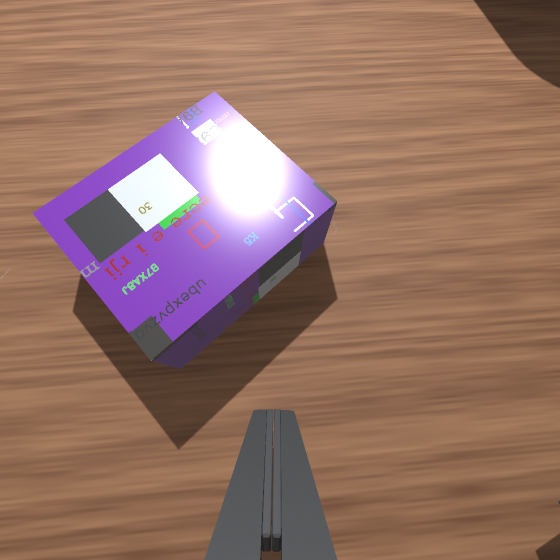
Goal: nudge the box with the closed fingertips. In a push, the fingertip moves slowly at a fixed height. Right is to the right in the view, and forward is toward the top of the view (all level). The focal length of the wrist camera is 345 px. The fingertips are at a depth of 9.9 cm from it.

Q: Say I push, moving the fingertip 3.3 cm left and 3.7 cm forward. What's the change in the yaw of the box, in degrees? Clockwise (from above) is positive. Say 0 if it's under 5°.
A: 20

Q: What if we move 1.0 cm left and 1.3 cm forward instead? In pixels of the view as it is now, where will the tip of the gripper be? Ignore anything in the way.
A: (239, 369)

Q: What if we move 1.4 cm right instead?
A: (321, 415)
